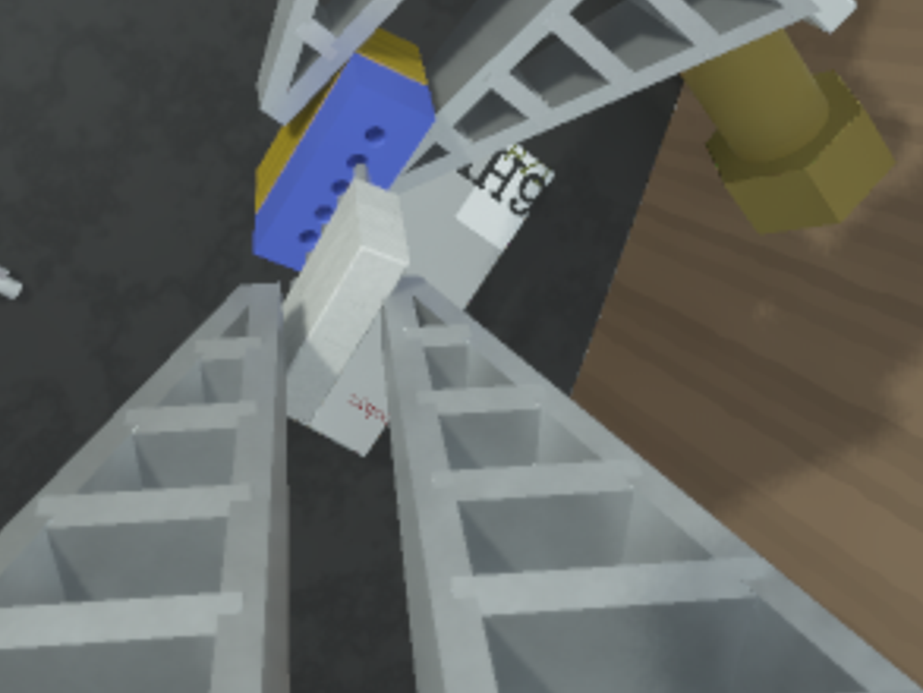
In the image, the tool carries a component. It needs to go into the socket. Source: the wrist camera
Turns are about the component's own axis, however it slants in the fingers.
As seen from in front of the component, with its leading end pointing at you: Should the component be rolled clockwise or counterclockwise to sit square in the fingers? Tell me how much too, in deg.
28 degrees clockwise
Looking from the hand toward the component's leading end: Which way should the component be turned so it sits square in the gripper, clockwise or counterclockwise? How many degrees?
28 degrees counterclockwise
